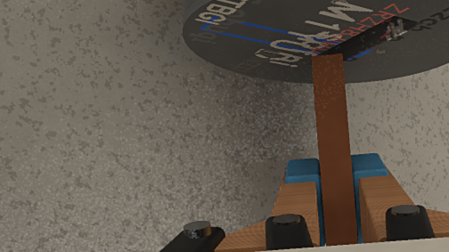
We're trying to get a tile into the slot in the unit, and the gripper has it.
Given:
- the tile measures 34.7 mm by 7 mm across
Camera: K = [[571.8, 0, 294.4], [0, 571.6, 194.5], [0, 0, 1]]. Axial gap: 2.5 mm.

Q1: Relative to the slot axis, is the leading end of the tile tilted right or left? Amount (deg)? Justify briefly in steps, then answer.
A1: Leading end at (326, 73)
30 mm back along its center line: (335, 191)
If it were straight, that would be at (325, 191)
The difference has a component of 10.3 px right
At about 4.01 px/mm, that's 10.3 / 4.01 = 2.6 mm
Its back end leans asin(2.6 / 30) = 5° that way, so its leading end points left
=> left, 5°
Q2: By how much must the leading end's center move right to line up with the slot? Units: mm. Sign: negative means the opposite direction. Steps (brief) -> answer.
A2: Leading end at (326, 73), slot at (356, 45)
Gap along the axis ≈ 2.5 mm
Pushed straight in, it lands at (326, 63)
Its miss has a component of 30.4 px left
Scale that way ≈ 4.16 px/mm
Offset = 30.4 / 4.16 = 7.3 mm
=> 7.3
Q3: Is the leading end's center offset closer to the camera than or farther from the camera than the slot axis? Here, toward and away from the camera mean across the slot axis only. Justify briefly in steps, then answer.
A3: Leading end at (326, 73), slot at (356, 45)
Gap along the axis ≈ 2.5 mm
Pushed straight in, it lands at (326, 63)
Its miss has a component of 18.0 px farther from the camera
Scale that way ≈ 1.35 px/mm
Offset = 18.0 / 1.35 = 13.3 mm
=> farther
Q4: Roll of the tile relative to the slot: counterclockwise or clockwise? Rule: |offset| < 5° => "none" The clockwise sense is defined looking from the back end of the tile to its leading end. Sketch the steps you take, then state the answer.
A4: Across its leading end, its midline runs from (312, 74) to (340, 72)
Matched to the slot, that would run from (314, 72) to (337, 74)
So it's rolled about 33° counterclockwise
=> counterclockwise
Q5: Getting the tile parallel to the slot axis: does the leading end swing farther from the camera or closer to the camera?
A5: farther
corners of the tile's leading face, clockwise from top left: (311, 55), (342, 53), (338, 87), (313, 89)
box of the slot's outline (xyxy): [302, 16, 423, 67]
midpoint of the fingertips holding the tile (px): (335, 189)
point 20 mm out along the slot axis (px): (356, 131)
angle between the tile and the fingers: 71°
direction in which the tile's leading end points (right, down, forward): [-0.08, -1.00, 0.04]
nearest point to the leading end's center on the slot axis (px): (356, 56)
